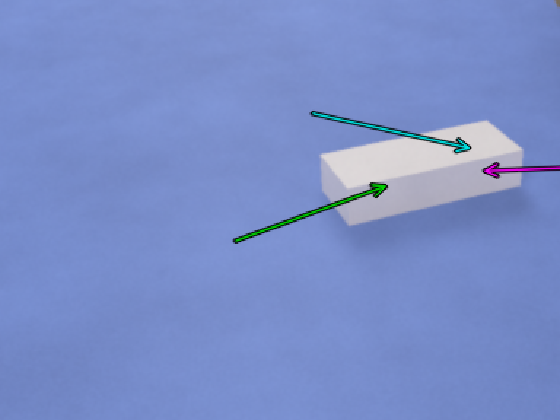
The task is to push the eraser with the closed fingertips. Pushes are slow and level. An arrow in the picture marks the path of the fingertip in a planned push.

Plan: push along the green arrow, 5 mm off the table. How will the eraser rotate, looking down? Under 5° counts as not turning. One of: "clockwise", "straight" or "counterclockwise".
straight
